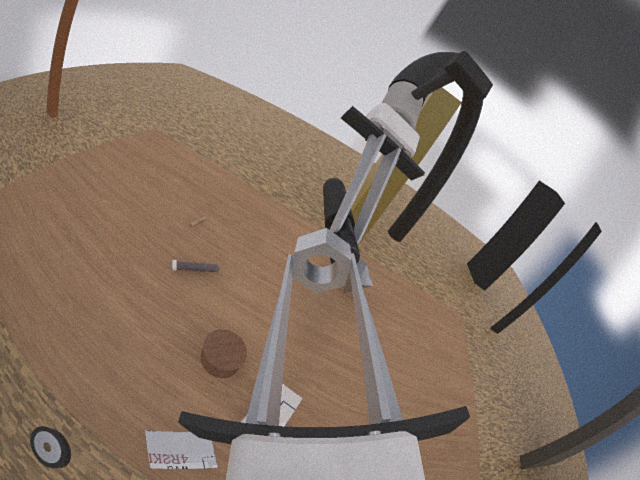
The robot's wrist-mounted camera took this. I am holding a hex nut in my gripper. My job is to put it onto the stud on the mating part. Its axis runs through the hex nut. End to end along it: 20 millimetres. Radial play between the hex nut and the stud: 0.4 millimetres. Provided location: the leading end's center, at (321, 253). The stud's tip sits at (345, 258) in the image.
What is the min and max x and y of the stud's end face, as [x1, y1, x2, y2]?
[331, 246, 359, 269]
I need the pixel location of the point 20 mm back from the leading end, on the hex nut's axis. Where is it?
(320, 269)
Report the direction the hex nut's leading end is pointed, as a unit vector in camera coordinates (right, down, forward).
[0.04, -0.47, 0.88]
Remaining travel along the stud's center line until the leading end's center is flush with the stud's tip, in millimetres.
1.8 mm
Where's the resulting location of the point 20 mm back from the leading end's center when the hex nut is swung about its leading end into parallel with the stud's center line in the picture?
(322, 269)
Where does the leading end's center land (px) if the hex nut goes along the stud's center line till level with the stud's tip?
(321, 252)
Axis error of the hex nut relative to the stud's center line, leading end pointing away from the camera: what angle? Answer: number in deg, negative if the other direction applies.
1
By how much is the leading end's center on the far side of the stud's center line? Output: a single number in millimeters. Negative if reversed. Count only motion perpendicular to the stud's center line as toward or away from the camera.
-7.8
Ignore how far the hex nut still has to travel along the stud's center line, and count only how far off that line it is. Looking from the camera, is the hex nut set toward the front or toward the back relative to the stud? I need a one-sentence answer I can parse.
It is set toward the front.
